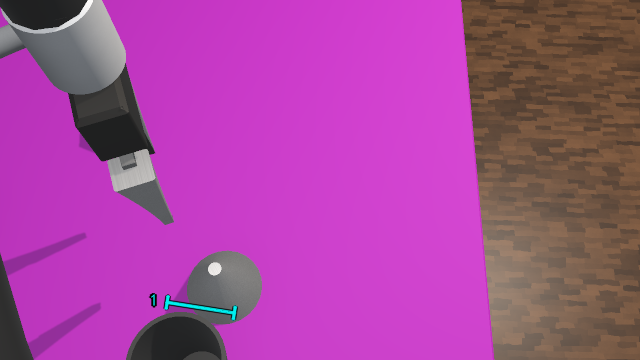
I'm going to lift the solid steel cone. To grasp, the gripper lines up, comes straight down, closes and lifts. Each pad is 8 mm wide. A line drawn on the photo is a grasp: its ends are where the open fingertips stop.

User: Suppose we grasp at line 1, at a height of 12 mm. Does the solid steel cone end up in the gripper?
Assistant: No.
